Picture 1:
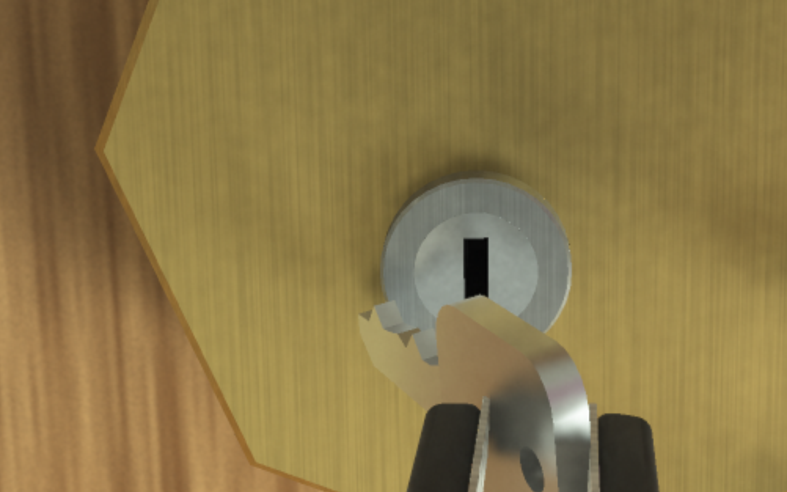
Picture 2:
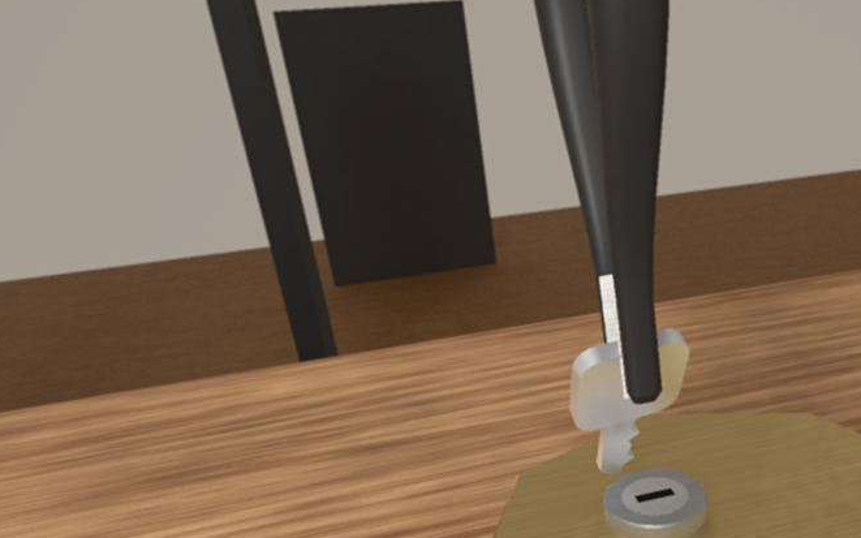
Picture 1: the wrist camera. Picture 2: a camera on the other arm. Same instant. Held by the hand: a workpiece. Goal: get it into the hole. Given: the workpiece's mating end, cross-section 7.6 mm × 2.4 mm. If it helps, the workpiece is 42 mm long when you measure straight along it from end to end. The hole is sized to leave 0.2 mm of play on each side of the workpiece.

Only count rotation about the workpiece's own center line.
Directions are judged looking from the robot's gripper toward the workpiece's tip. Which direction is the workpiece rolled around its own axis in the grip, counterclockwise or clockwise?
counterclockwise
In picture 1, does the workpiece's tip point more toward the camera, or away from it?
away
